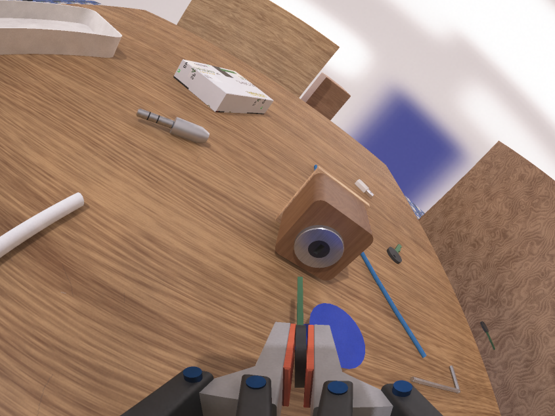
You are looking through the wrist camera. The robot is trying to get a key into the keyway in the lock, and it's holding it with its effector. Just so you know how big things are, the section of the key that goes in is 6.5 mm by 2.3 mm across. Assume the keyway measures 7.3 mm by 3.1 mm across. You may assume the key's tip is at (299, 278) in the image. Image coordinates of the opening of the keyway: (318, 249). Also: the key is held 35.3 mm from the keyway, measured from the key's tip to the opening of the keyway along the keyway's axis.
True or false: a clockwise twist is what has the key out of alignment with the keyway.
False
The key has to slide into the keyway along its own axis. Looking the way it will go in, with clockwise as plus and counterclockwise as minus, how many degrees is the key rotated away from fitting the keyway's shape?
-34.8°
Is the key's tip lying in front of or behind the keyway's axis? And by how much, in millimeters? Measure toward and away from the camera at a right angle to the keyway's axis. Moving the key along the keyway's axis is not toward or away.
In front, 10.2 mm
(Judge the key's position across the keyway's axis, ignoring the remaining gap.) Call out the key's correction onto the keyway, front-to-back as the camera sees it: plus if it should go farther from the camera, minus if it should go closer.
+10.2 mm
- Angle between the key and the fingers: 21.8°
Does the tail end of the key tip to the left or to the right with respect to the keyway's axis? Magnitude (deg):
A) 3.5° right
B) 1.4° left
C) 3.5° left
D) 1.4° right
A
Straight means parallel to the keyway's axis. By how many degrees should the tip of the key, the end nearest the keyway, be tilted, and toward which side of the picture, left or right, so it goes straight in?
3.5° to the right
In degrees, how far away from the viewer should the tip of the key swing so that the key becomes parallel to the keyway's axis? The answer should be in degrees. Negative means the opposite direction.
-4.3
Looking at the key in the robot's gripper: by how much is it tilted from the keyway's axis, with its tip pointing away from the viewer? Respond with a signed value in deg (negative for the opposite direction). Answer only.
4.3
